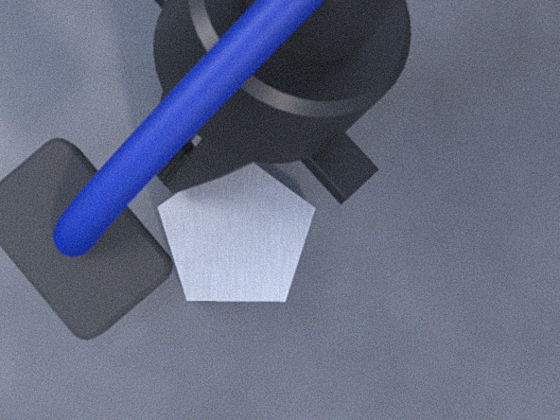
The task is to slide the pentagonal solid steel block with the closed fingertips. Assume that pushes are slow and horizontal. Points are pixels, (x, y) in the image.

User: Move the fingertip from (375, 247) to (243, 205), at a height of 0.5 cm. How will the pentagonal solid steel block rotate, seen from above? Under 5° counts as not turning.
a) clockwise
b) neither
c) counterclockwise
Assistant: c
